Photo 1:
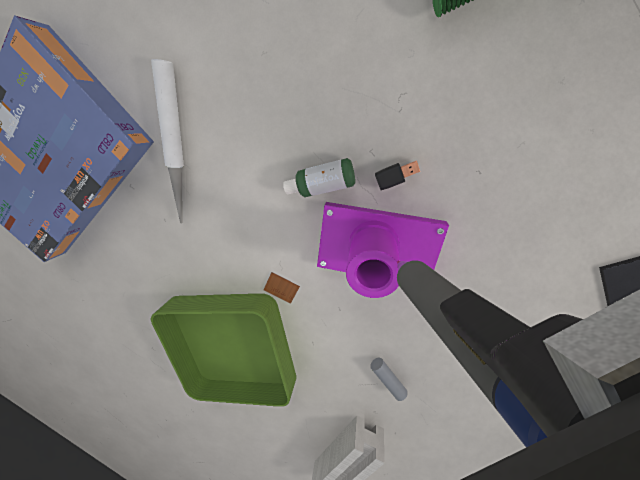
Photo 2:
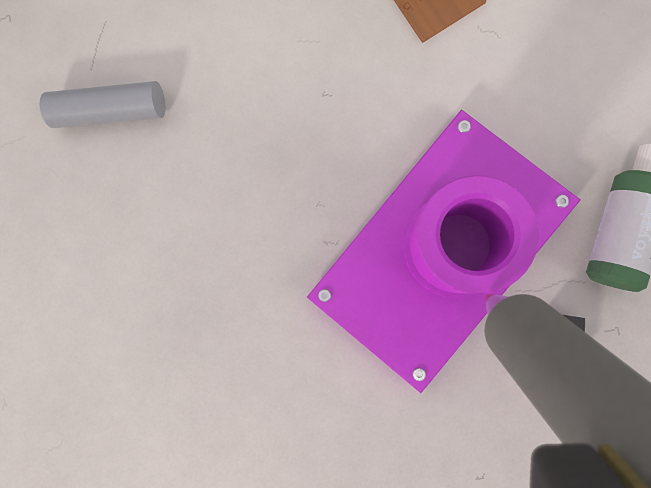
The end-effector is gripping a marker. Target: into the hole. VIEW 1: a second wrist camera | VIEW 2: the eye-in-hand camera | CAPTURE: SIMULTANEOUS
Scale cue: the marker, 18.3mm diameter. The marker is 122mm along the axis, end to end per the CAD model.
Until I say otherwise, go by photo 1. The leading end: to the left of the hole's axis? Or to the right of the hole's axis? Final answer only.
Right
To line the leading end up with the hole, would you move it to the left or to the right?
Left
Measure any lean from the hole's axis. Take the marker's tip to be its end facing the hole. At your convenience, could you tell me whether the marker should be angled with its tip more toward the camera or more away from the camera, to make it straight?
Toward
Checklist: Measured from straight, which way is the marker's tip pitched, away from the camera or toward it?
The tip is pitched 11° away from the camera.
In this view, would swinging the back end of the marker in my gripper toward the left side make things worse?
No
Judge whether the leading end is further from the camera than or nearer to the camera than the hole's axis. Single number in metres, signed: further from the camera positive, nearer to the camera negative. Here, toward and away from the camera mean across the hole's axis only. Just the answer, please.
-0.0102
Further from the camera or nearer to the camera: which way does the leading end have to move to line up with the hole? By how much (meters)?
Further, 0.0102 m
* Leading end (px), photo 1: (398, 262)
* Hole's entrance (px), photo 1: (373, 275)
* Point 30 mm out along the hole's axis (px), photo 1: (373, 302)
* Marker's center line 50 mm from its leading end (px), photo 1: (430, 292)
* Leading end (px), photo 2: (488, 296)
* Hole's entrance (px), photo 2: (477, 234)
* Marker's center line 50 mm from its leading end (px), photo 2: (553, 362)
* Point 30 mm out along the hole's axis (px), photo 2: (498, 222)
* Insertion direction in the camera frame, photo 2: [0.09, 0.07, 0.99]
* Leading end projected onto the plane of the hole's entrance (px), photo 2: (487, 296)
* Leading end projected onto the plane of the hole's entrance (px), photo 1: (398, 260)
